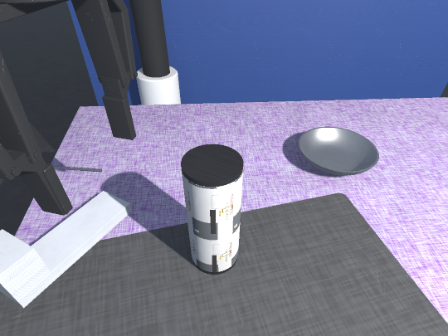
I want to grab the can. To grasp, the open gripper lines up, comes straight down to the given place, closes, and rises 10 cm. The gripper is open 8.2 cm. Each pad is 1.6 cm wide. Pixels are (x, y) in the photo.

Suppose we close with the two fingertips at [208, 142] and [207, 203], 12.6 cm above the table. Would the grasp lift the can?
Yes
